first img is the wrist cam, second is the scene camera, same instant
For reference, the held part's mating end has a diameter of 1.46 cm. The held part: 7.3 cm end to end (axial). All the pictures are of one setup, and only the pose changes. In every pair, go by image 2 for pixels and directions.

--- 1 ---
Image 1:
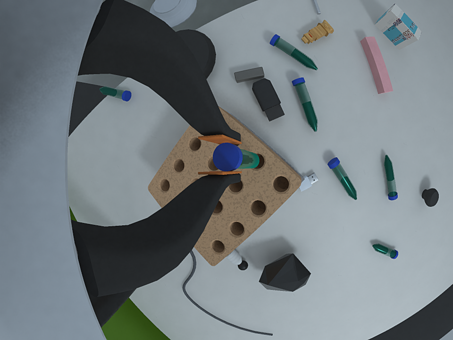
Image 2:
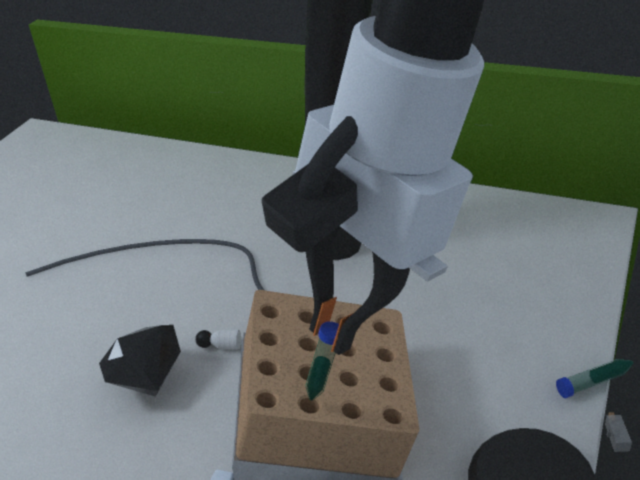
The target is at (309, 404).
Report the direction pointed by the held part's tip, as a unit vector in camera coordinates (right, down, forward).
[-0.21, 0.78, 0.58]

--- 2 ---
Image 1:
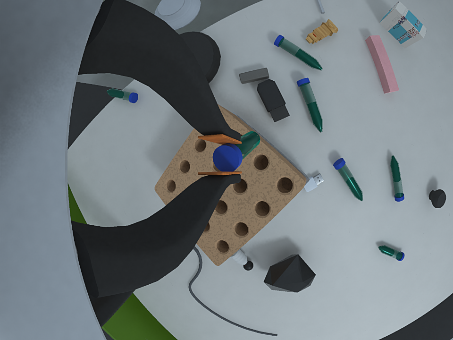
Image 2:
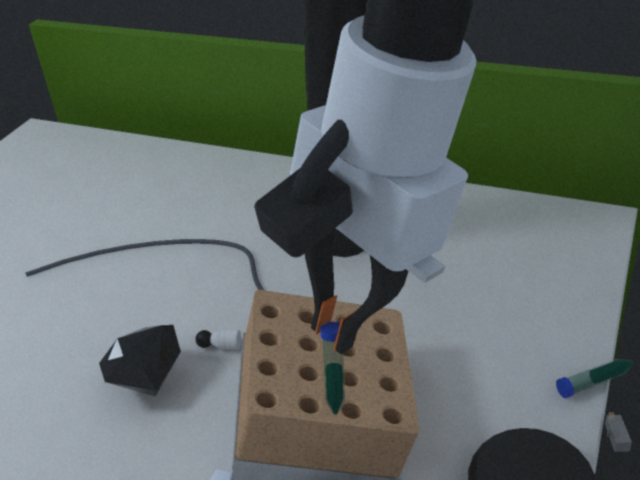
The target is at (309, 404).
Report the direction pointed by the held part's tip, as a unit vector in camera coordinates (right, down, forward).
[0.04, 0.92, 0.40]
